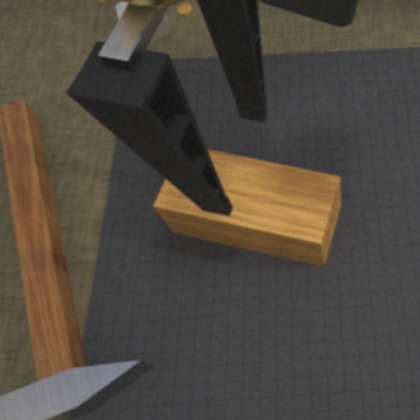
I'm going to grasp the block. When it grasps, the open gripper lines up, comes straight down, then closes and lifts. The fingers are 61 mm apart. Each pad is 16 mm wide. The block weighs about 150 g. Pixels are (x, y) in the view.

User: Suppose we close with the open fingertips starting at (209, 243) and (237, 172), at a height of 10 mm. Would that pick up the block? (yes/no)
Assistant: yes
